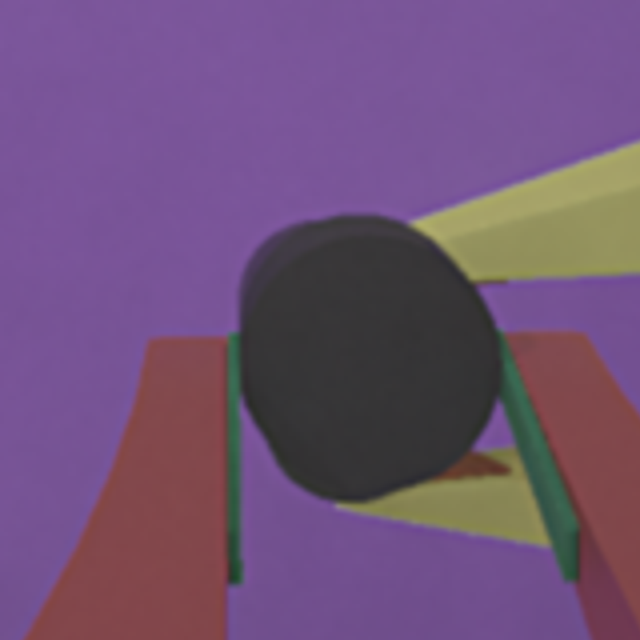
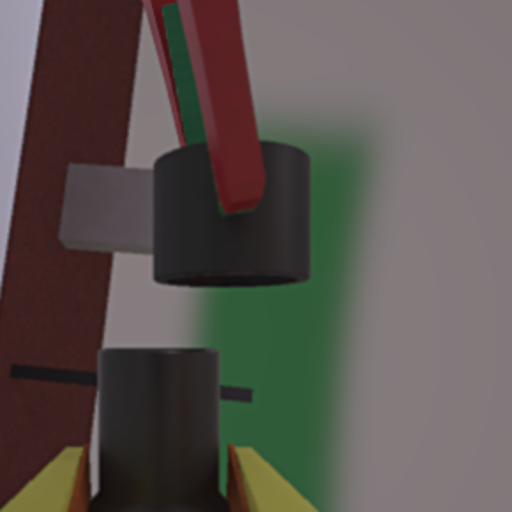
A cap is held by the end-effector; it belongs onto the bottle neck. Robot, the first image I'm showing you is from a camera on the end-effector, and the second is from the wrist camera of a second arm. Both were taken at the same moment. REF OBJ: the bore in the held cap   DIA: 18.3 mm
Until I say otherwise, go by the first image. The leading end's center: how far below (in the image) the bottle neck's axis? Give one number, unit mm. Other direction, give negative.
-9.9
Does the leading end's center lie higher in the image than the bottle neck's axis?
yes
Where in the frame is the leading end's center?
[358, 331]
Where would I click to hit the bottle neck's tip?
[350, 417]
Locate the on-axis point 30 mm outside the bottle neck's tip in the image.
[372, 499]
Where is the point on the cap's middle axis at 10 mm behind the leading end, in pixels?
[366, 351]
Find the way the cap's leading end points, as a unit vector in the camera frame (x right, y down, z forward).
[0.06, -0.04, 1.00]
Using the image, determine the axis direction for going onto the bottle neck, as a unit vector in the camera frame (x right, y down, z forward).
[0.06, -0.04, 1.00]
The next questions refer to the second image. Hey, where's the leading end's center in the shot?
[230, 281]
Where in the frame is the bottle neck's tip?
[158, 348]
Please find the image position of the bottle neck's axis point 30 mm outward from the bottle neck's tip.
[158, 132]
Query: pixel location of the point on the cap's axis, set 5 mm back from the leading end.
[230, 245]
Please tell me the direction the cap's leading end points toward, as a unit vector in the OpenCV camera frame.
[0.00, 1.00, 0.00]
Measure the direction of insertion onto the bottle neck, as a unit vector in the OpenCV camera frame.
[0.00, 1.00, 0.00]
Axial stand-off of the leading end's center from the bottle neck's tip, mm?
9.3 mm
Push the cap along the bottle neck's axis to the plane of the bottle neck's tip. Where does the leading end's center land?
[230, 348]
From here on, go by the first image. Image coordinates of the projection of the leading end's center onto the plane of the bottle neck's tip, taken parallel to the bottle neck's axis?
[352, 314]
